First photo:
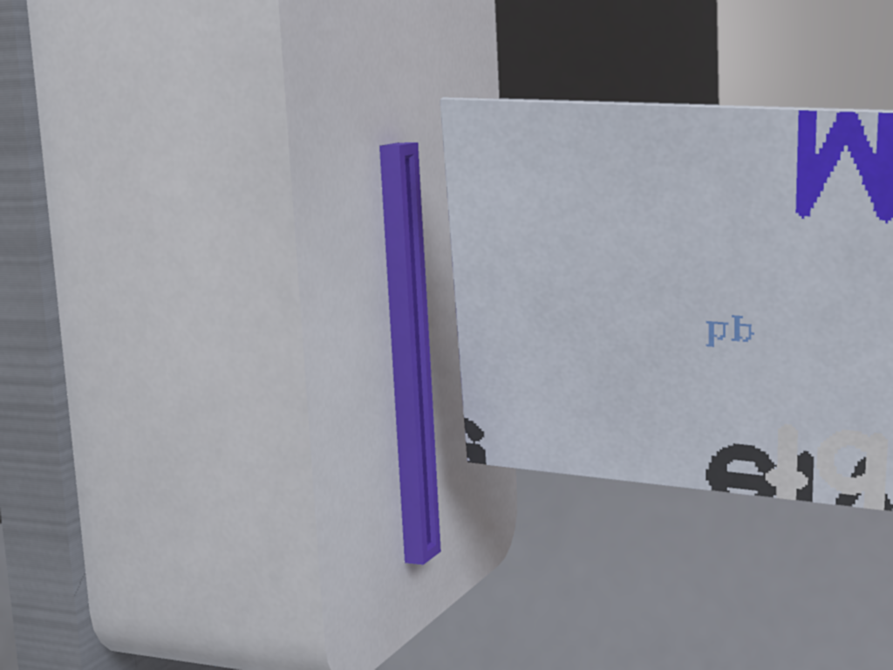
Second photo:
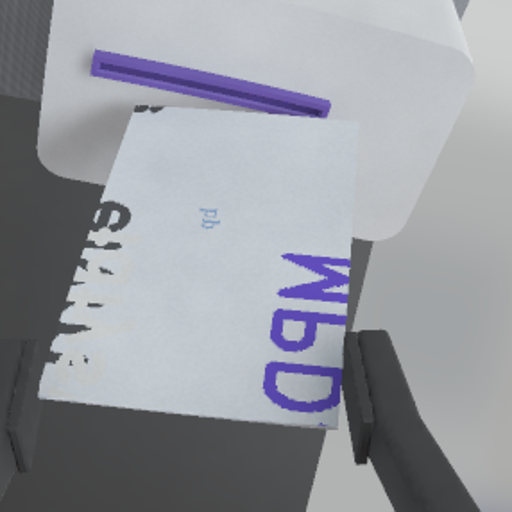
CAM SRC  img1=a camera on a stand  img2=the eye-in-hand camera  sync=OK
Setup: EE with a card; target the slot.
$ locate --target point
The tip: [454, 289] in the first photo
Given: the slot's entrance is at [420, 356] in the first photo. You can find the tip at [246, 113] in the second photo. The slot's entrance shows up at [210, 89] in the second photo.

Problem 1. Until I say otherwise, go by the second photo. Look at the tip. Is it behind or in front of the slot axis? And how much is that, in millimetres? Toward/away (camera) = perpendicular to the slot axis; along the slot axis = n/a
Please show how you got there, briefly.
The second photo: tip at [246, 113], slot at [210, 89]
The first photo: tip at [454, 289], slot at [420, 356]
Let g be the gap along the axis, d the offset away from the second photo's camera, and s the offset to the right in the second photo
s ≈ 9.2 mm
In the second photo it looks 4.4 mm out along the axis: 0.54 g + 0.84 d - 0.03 s = 4.4
In the first photo it looks 4.3 mm out along the axis: 0.9 g + 0.41 d - 0.15 s = 4.3
Solving: g = 5.3 mm, d = 2.1 mm
Answer: behind, 2.1 mm
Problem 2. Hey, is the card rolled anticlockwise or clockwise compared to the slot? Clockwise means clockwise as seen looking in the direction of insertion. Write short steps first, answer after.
Across its tip, its midline runs from [141, 106] to [353, 122]
Matched to the slot, that would run from [142, 86] to [348, 141]
So it's rolled about 13° anticlockwise
Answer: anticlockwise
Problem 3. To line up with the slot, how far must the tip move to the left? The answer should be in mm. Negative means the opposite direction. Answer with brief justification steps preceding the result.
Tip at [246, 113], slot at [210, 89]
Gap along the axis ≈ 5.3 mm
Pushed straight in, it lands at [247, 101]
Its miss has a component of 37.7 px to the right
Scale that way ≈ 4.12 px/mm
Offset = 37.7 / 4.12 = 9.2 mm
Answer: 9.2
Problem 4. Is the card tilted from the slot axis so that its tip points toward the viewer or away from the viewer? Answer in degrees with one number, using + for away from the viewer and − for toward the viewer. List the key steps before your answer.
If it were straight, the card would be seen about 34° from end-on
It's seen about 38° from end-on
Its tail end leans 38 - 34 = 4° away from the viewer, so its tip points toward the viewer
Answer: -4
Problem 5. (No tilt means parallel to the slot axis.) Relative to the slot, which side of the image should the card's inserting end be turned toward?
Left
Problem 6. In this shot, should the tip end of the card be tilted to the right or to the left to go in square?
It should be tilted to the left.
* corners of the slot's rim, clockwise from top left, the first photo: [406, 163], [412, 162], [434, 538], [428, 542]
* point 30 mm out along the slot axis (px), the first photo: [626, 364]
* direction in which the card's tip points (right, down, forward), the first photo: [-0.94, -0.08, 0.33]
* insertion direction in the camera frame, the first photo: [-0.91, -0.03, 0.42]
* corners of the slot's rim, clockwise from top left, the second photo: [102, 64], [318, 111], [316, 117], [101, 70]
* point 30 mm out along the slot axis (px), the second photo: [199, 162]
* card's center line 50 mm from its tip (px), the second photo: [213, 263]
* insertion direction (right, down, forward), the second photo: [0.03, -0.77, 0.64]
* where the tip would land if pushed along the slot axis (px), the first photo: [420, 288]
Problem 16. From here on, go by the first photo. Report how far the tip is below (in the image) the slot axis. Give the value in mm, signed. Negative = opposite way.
-9.4
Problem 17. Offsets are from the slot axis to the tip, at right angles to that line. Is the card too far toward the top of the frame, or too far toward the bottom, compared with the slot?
Too far toward the top
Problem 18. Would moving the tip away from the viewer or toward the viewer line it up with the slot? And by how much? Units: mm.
away, 0.8 mm
